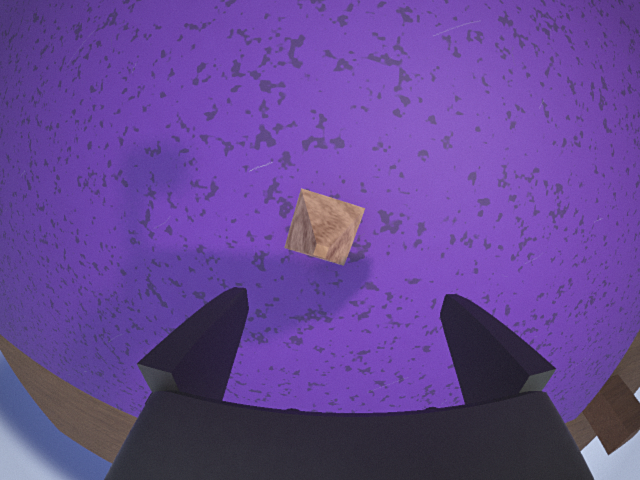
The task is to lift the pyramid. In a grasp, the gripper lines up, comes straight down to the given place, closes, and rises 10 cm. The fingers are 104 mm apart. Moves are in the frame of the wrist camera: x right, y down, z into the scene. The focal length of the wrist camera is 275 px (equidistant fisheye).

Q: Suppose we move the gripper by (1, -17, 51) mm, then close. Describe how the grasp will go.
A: A finger catches its edge, and pushes it aside.
